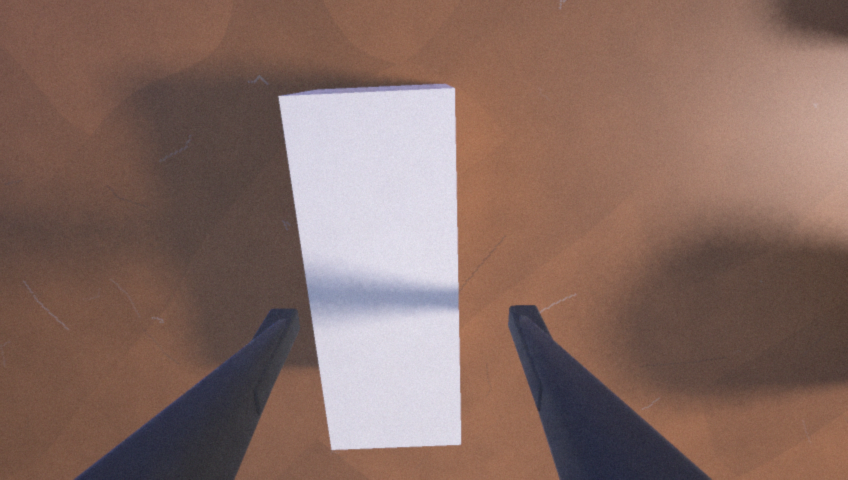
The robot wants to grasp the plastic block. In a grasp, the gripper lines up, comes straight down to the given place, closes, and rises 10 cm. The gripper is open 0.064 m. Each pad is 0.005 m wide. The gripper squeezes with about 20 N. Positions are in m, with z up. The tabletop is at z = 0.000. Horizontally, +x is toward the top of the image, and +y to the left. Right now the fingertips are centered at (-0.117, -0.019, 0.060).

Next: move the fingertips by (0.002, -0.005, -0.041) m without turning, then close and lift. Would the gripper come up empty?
Yes
